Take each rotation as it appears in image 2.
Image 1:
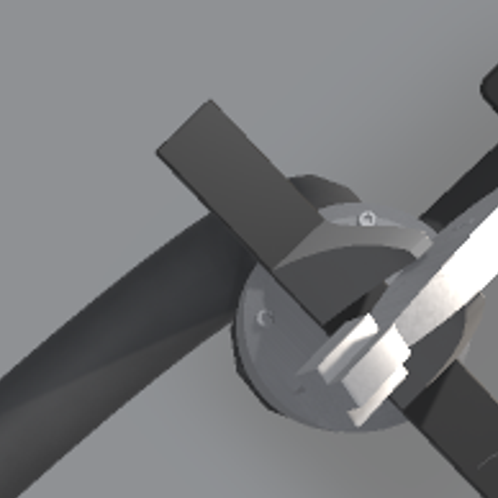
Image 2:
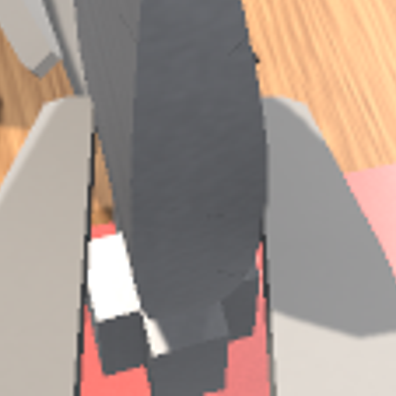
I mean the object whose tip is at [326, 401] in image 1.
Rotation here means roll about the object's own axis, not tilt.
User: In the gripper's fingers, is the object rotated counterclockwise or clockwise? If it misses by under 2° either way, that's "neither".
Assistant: Counterclockwise
